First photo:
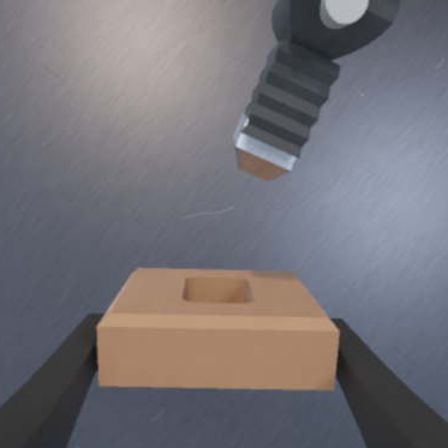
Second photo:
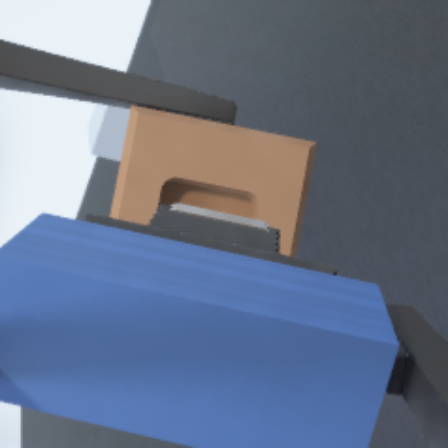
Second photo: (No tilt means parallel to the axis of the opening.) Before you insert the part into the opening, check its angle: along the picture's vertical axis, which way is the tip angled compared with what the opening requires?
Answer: Up
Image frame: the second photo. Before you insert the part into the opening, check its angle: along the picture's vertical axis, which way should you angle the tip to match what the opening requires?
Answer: Down
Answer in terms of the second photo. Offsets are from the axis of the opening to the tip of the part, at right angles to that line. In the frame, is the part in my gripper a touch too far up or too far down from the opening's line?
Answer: down
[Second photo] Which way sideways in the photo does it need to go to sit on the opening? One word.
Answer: right
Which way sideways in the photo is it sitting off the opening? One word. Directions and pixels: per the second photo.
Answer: left
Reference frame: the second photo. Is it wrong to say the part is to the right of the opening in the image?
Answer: Yes
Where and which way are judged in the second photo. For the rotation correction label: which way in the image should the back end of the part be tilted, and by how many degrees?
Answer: Right, 11°
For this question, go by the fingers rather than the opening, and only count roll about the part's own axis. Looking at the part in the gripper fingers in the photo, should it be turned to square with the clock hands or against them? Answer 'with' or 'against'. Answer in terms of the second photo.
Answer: against
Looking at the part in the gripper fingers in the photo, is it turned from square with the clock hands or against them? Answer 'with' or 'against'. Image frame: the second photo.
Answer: with
